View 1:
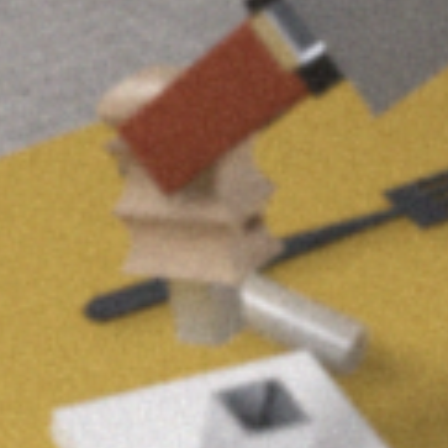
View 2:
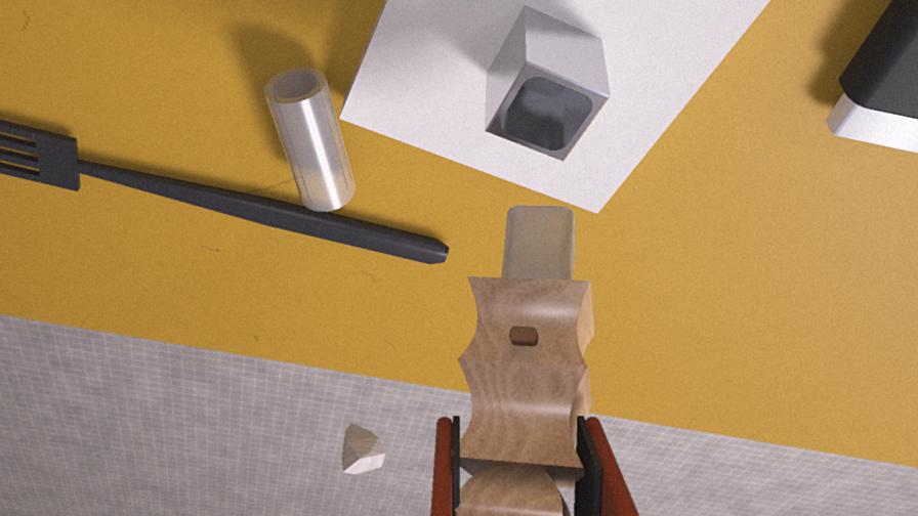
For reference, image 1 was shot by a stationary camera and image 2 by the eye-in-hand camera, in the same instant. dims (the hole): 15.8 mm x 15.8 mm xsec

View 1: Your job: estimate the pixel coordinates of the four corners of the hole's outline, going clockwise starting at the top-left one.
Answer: (218, 393), (275, 379), (306, 419), (249, 433)
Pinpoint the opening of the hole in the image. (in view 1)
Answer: (262, 406)
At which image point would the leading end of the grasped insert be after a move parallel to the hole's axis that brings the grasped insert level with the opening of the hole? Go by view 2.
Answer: (540, 179)
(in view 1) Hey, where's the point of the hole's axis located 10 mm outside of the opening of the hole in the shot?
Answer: (268, 376)
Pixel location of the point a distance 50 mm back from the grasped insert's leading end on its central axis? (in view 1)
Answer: (186, 145)
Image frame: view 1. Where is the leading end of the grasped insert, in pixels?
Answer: (211, 333)
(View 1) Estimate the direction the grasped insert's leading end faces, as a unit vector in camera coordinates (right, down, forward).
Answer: [0.21, 0.91, 0.36]
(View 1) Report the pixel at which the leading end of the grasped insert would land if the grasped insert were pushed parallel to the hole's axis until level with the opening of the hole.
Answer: (205, 372)
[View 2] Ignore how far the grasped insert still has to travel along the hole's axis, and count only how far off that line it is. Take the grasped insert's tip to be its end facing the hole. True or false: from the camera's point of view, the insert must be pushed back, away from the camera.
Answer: False
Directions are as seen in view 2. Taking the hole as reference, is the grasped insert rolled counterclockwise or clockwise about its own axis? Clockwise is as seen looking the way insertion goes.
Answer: Counterclockwise
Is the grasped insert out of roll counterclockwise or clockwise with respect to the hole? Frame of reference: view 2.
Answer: Counterclockwise
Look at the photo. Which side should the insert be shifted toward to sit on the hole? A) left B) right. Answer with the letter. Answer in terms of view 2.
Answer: B
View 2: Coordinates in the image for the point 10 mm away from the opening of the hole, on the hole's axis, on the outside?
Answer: (547, 145)
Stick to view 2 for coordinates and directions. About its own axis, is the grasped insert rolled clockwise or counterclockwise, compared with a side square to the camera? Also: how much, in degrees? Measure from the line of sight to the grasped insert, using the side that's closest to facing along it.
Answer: Counterclockwise, 6 deg
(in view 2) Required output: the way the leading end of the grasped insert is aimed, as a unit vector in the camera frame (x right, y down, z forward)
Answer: [0.11, -0.92, 0.37]
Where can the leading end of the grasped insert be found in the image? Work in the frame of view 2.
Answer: (542, 219)
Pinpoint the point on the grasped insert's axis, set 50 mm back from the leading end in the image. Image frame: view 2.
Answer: (524, 458)
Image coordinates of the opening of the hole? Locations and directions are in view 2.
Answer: (546, 115)
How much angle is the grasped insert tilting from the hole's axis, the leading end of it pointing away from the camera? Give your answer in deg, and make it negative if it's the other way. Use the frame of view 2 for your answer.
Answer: -21
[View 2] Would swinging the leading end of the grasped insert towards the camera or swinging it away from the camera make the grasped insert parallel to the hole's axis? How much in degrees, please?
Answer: Away, 21 deg
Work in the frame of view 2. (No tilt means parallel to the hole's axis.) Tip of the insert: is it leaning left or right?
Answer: Right.
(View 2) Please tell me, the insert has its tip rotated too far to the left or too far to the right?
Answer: Too far to the right.
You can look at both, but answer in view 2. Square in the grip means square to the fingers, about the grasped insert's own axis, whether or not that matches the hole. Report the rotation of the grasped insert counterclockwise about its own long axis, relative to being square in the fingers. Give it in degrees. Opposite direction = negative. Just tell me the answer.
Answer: 10
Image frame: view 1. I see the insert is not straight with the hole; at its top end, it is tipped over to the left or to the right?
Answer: It is tipped to the left.
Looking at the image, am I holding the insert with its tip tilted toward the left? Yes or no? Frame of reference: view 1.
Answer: No
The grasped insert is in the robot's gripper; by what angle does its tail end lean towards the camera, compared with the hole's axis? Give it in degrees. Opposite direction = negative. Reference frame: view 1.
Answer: -15
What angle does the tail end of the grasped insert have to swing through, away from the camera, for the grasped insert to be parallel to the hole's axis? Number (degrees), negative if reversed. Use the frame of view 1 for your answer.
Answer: -15
